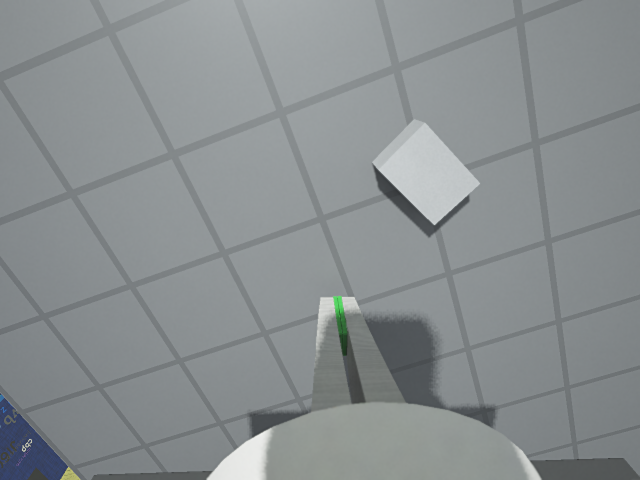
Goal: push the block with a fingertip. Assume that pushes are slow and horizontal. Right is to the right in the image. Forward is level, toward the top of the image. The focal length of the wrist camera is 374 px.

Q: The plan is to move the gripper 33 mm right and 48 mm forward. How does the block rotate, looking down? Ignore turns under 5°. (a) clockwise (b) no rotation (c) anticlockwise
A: c

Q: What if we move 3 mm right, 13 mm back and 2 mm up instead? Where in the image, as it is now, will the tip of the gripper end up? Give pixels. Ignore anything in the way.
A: (342, 334)
